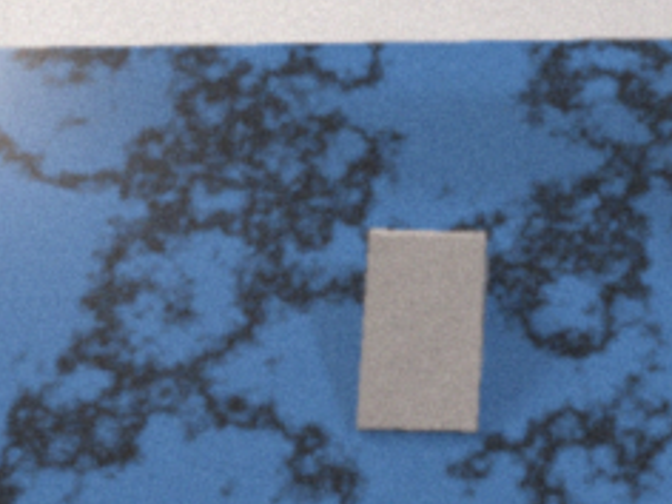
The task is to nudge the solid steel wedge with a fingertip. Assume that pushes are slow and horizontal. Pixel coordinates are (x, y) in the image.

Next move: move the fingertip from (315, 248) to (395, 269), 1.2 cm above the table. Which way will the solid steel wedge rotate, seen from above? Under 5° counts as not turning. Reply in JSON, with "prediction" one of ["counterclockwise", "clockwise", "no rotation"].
{"prediction": "clockwise"}
